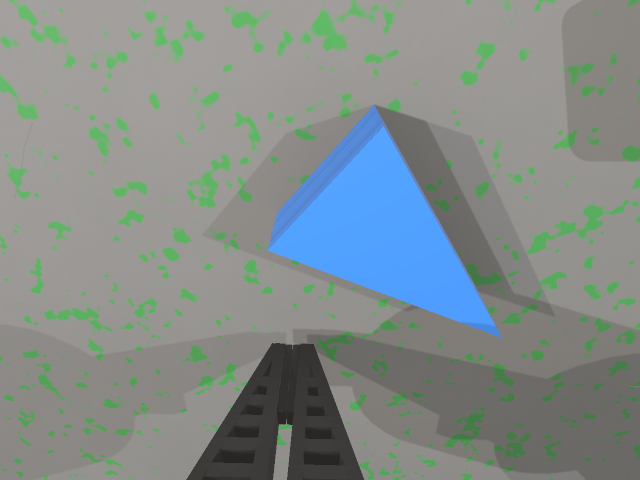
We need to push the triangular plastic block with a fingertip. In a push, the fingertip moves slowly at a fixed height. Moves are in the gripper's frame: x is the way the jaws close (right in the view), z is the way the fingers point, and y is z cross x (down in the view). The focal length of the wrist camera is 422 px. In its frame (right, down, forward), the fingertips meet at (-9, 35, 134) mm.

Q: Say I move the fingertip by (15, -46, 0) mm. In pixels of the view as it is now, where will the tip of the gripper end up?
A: (345, 221)

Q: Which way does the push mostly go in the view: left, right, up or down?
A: up

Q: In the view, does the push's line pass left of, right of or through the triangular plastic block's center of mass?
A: Left of it

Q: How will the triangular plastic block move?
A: It slides, and turns clockwise by about 15° (seen from above).

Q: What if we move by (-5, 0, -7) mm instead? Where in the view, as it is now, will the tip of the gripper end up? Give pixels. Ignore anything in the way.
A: (273, 367)

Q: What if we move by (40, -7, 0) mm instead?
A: (420, 336)

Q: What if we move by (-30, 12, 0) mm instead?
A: (205, 374)

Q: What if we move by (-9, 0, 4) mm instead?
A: (265, 341)
